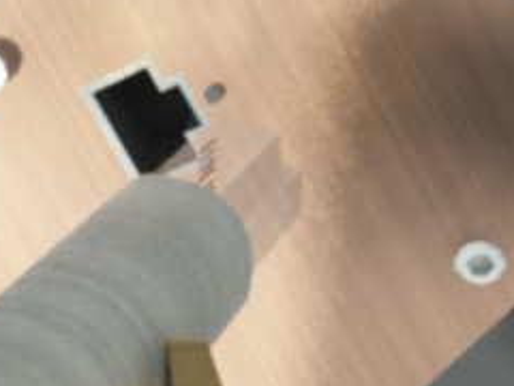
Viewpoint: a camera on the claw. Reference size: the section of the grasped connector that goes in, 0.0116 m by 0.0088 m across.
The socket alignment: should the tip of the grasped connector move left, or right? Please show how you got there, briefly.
Tip at [247, 176], socket at [145, 125]
Gap along the axis ≈ 17.4 mm
Pushed straight in, it lands at [256, 112]
Its miss has a component of 105.0 px right
Scale that way ≈ 9.12 px/mm
Offset = 105.0 / 9.12 = 11.5 mm
=> left
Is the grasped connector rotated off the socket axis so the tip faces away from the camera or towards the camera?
towards
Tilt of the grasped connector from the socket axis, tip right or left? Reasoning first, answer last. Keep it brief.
Tip at [247, 176]
30 mm back along its center line: [99, 332]
If it were straight, that would be at [226, 339]
The difference has a component of 125.6 px left
At about 13.17 px/mm, that's 125.6 / 13.17 = 9.5 mm
Its tail end leans asin(9.5 / 30) = 18° that way, so its tip points right
=> right
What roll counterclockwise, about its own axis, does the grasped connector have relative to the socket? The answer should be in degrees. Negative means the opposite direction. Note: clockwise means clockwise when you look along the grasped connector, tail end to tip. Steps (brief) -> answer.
Across its tip, its midline runs from [206, 166] to [291, 187]
Matched to the socket, that would run from [211, 188] to [286, 164]
So it's rolled about 30° clockwise
=> -30
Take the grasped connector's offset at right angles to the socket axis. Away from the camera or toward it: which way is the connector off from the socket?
toward
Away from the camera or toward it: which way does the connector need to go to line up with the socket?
away
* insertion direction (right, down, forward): [0.22, -0.27, 0.94]
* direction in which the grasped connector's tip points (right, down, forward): [0.53, -0.29, 0.80]
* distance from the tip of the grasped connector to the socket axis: 12.4 mm
